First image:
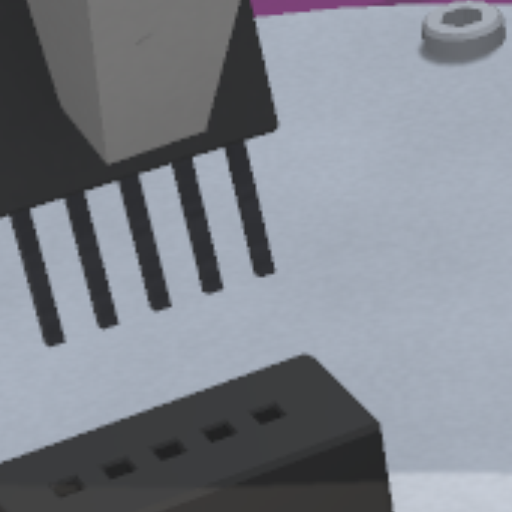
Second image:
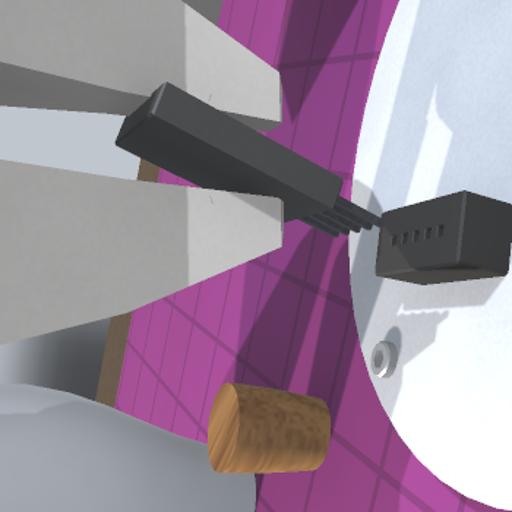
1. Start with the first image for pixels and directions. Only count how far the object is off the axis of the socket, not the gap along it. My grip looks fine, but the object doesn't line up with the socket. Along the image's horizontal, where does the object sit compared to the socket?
To the right of it.
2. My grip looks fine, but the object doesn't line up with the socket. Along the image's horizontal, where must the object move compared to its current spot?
To the left of it.
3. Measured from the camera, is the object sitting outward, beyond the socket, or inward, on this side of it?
Inward
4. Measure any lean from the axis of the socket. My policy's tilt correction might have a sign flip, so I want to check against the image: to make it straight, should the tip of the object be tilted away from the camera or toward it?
The tip should be tilted away from the camera.
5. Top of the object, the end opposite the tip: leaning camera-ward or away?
Away
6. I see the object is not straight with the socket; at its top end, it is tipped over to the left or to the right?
It is tipped to the left.
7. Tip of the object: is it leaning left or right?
Right.
